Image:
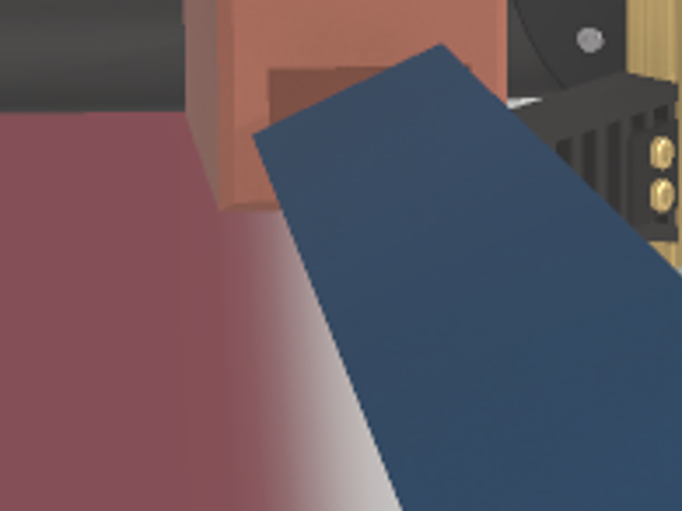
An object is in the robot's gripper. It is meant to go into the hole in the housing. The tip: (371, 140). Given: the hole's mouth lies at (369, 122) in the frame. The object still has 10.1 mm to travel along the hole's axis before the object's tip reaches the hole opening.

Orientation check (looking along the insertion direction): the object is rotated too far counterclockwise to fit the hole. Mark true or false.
True
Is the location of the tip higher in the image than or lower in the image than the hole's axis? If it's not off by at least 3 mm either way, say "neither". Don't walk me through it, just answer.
neither
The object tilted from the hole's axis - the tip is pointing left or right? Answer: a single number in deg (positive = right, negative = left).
1.4
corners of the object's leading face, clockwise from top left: (251, 134), (441, 42), (491, 146), (302, 237)
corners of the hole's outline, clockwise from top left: (268, 68), (470, 65), (471, 177), (269, 180)
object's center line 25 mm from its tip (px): (412, 202)
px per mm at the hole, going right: 6.9
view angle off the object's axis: 20.0°
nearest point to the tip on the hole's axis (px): (386, 144)
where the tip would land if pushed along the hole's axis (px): (355, 119)
